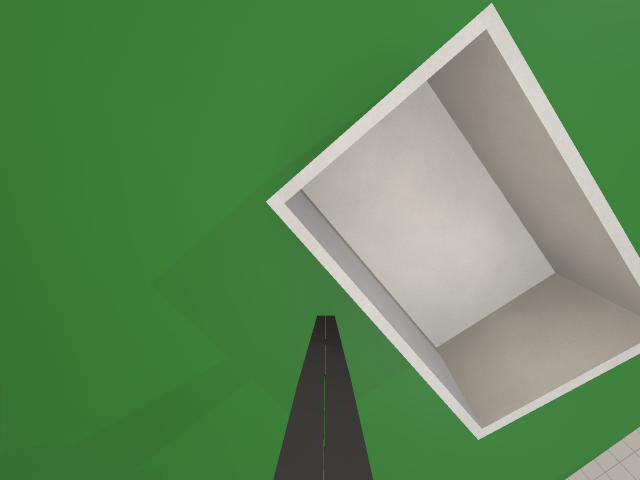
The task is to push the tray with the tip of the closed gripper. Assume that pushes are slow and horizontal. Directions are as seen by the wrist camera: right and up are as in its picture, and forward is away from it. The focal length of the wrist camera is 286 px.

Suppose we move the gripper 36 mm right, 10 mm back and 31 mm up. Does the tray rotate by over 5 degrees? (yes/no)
no

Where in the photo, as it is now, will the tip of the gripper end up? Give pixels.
[402, 261]

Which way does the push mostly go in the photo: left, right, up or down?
right

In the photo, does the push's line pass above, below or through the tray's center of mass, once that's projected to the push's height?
Through it

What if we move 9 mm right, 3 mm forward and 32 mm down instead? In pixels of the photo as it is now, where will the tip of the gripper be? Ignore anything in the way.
[342, 380]

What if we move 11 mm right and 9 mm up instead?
[347, 302]

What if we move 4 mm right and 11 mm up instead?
[333, 299]

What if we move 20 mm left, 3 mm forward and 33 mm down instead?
[286, 382]
